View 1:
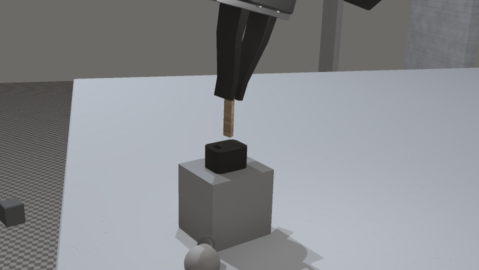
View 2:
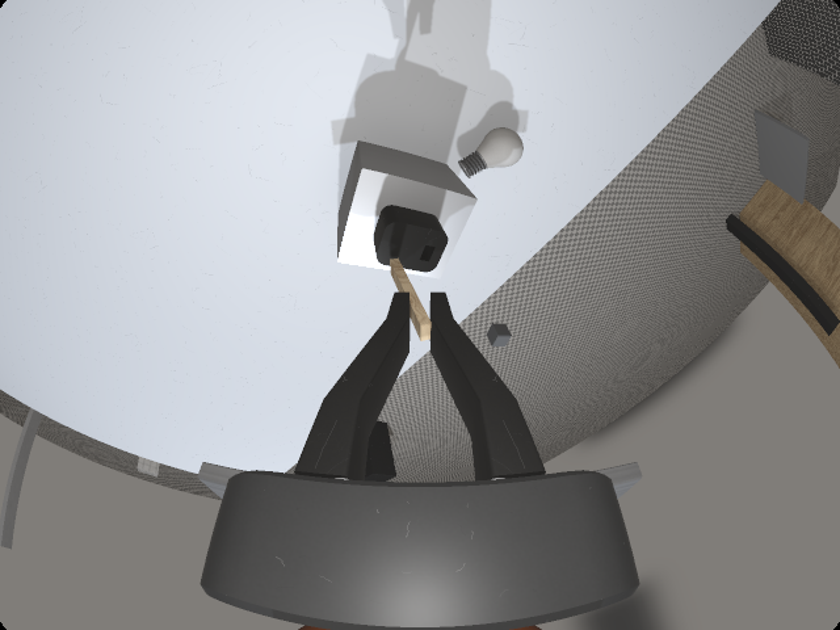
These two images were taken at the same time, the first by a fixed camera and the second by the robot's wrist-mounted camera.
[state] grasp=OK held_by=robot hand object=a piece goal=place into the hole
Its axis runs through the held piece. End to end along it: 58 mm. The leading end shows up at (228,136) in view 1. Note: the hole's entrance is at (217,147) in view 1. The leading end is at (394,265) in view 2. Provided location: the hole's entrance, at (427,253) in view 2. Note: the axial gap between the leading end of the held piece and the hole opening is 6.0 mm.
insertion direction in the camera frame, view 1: [-0.03, 0.95, 0.31]

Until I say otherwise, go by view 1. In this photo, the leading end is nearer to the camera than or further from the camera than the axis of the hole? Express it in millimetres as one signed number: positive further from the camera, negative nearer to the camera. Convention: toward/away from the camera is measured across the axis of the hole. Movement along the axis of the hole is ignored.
17.4
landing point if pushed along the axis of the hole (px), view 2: (392,259)
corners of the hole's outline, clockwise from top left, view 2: (425,245), (435,247), (429,261), (419,259)
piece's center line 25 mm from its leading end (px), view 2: (405,290)

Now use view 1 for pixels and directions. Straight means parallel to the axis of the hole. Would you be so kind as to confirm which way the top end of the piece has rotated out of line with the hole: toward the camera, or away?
Toward

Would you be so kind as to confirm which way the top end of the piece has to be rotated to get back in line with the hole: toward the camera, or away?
Away
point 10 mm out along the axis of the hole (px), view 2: (431,263)

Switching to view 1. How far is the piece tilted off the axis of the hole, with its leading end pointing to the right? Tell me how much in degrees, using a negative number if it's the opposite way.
0
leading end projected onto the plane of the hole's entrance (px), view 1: (228,141)
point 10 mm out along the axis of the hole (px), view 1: (217,137)

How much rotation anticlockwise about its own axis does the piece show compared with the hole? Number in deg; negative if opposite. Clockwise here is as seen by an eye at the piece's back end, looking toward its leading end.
19

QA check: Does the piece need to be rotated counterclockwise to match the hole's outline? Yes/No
No
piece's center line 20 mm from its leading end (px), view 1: (228,118)
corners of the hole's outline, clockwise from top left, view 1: (212,146), (217,145), (222,148), (217,149)
